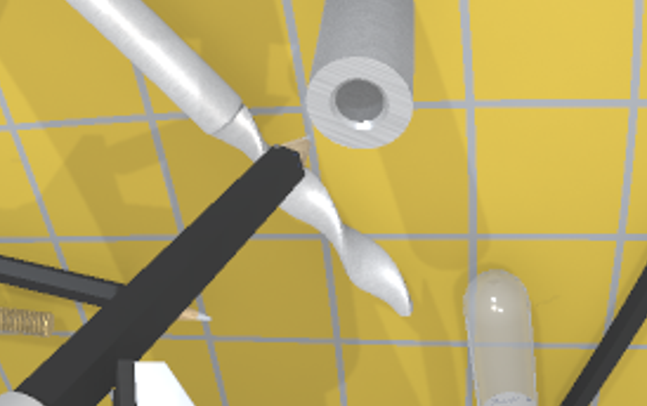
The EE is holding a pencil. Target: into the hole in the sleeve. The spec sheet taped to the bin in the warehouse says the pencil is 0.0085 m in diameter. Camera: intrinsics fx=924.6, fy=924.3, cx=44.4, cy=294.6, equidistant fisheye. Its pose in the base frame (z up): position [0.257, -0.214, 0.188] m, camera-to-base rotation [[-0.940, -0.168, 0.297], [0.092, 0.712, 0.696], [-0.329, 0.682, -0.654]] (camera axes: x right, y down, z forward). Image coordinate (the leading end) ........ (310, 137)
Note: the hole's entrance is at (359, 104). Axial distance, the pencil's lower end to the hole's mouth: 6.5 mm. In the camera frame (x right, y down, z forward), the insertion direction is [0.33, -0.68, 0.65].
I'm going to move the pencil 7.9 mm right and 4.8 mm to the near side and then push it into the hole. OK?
No. Swing the pencil's rear end 13 degrees right and 12 degrees to the far side, pivoting on its leading end. Then make that move, and guide it straight in.
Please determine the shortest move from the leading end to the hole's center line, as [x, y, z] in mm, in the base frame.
[-8.1, -4.5, 0.0]
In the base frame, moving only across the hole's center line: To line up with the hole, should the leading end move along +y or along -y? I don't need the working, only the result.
-y
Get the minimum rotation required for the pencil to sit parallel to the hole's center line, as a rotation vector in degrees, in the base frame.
[-13, -13, 0]
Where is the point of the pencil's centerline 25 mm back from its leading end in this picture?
(262, 187)
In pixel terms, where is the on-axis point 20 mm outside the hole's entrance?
(351, 167)
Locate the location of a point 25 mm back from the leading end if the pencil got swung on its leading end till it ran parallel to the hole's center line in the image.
(292, 223)
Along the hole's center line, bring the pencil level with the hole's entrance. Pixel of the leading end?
(314, 118)
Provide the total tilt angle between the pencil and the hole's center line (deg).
18
